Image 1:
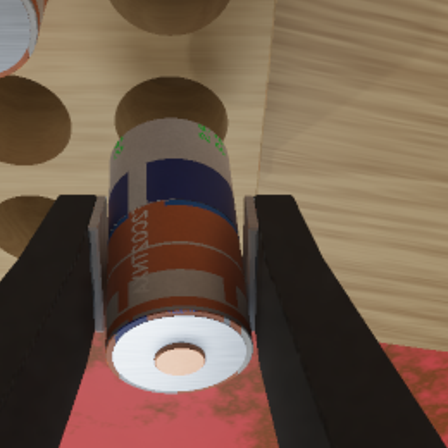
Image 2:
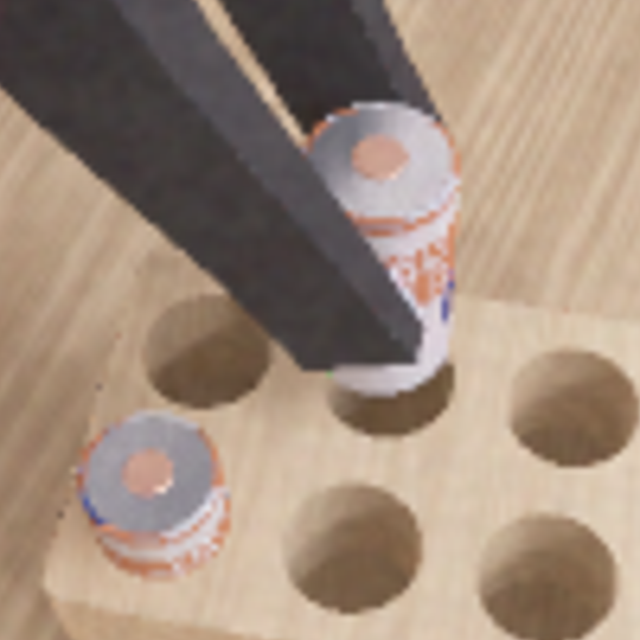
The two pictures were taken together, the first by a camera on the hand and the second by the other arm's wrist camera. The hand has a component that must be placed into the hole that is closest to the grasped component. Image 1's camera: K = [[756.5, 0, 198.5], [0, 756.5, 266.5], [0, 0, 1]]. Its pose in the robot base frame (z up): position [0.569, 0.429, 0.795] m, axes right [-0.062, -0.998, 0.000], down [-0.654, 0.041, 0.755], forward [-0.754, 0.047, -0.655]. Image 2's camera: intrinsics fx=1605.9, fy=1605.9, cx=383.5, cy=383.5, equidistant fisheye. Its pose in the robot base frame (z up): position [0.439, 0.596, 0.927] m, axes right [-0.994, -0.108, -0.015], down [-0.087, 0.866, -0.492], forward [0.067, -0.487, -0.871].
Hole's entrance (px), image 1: (171, 124)
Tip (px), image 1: (169, 164)
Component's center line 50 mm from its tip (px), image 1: (179, 356)
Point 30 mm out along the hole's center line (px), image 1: (168, 216)
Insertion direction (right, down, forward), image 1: [0.00, -0.76, 0.66]
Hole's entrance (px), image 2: (387, 378)
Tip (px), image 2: (379, 336)
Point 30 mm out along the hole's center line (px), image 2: (385, 295)
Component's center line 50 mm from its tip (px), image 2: (380, 160)
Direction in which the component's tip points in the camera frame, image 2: [0.00, 0.54, 0.84]
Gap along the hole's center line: 1.6 cm
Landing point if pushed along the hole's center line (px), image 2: (381, 377)
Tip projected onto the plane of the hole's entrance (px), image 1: (171, 119)

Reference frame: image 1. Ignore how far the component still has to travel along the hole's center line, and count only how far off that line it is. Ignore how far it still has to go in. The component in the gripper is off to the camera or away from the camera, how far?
To the camera, 1 mm.

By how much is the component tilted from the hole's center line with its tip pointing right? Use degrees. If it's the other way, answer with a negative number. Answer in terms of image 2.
-1
